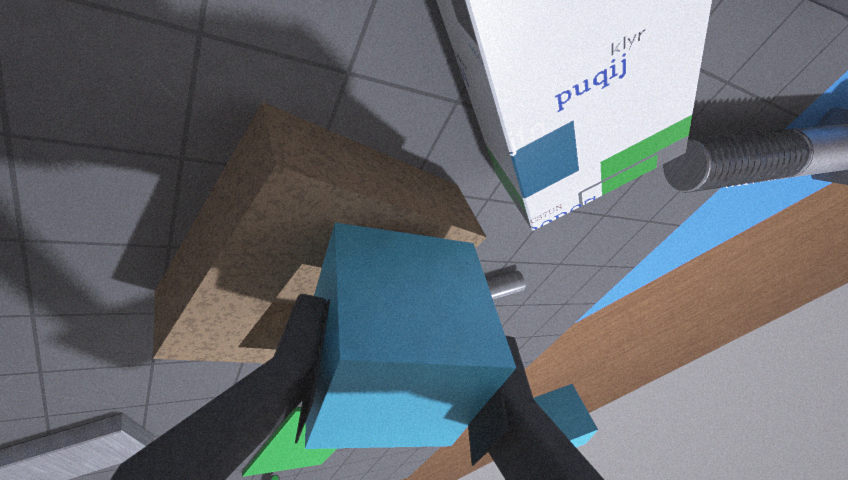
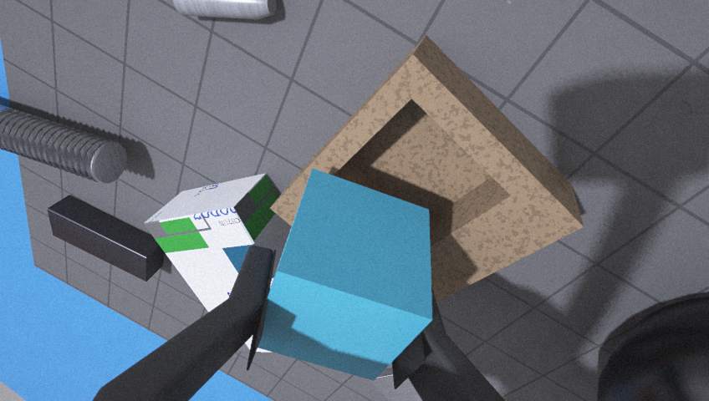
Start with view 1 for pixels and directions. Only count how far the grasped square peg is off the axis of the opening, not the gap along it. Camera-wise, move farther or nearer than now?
Farther
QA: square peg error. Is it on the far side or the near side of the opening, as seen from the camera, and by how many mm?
Near side, 16.3 mm
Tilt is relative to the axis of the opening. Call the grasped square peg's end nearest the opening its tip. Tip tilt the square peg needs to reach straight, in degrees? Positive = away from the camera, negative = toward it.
-7°
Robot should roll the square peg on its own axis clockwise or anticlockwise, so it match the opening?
clockwise
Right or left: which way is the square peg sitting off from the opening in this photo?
right
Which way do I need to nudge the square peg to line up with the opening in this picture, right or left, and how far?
Left, 19.7 mm
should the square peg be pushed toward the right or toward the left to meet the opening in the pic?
toward the left
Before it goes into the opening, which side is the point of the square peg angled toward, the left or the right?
It's angled toward the right.
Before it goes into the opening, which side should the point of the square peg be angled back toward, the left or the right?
It should be angled back toward the left.
